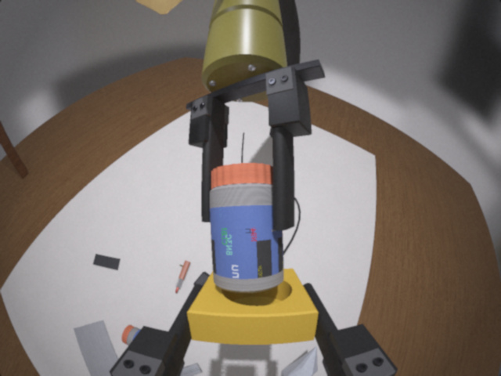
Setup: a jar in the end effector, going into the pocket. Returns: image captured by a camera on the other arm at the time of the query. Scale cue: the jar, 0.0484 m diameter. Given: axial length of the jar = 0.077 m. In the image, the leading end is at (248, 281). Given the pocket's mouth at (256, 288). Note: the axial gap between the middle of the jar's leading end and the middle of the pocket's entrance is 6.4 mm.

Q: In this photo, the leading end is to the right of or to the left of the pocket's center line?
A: left
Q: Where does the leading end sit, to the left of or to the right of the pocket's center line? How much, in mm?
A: left, 5.6 mm
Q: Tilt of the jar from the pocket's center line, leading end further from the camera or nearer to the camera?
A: nearer
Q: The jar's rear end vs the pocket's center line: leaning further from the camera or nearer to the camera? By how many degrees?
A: further, 5°
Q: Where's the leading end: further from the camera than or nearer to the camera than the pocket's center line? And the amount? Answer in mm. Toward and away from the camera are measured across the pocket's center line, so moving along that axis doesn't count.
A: nearer, 1.1 mm
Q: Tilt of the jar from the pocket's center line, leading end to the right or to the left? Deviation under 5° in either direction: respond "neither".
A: neither
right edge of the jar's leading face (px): (280, 279)
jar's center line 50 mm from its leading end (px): (245, 210)
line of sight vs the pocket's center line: 64°
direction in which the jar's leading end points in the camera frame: [0.04, 0.99, -0.15]
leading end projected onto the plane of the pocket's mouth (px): (248, 289)
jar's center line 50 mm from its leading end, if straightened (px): (248, 210)
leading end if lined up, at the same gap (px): (256, 280)
